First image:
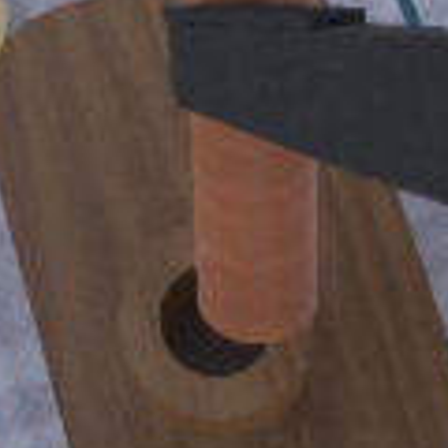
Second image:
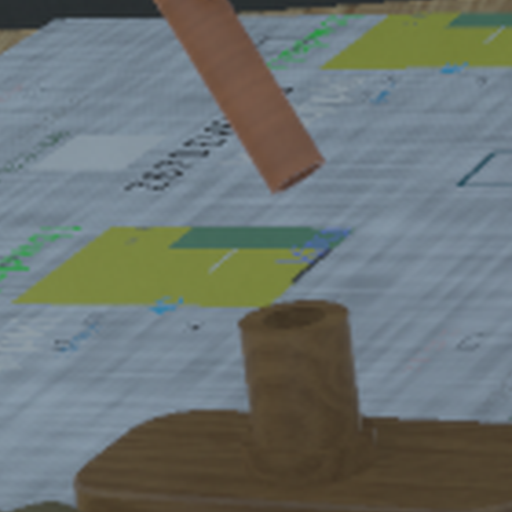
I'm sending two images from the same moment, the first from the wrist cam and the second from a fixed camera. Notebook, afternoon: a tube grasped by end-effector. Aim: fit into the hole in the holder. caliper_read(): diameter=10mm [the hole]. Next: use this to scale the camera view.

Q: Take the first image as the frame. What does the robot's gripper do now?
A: Swing the tube's upper end 34° toward the bottom of the picture, pivoting on its lower end. Move the tube 3.6 mm to the left and 1.3 mm toward the top of the picture. Then slide it straight in.
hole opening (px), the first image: [216, 318]
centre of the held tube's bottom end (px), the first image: [257, 297]
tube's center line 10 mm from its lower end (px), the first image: [255, 207]
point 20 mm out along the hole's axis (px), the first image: [211, 284]
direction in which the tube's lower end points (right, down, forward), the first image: [0.06, 0.84, 0.54]
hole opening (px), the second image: [293, 317]
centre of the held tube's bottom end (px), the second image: [298, 177]
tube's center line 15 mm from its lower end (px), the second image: [247, 92]
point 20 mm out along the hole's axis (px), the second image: [277, 191]
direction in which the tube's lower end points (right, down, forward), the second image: [0.52, 0.85, 0.01]
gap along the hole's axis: 21.2 mm
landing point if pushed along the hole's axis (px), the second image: [315, 311]
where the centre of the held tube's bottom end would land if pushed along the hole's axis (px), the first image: [257, 333]
